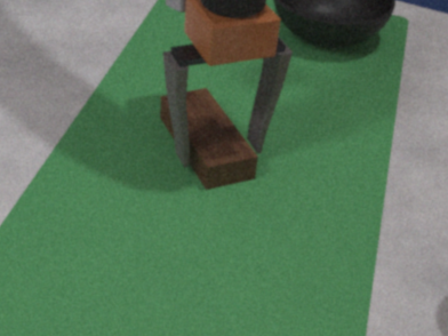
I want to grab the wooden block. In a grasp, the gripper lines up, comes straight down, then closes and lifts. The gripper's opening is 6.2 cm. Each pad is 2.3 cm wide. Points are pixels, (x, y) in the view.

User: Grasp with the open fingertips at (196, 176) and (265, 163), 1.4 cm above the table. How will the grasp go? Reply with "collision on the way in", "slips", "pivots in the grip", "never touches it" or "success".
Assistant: success
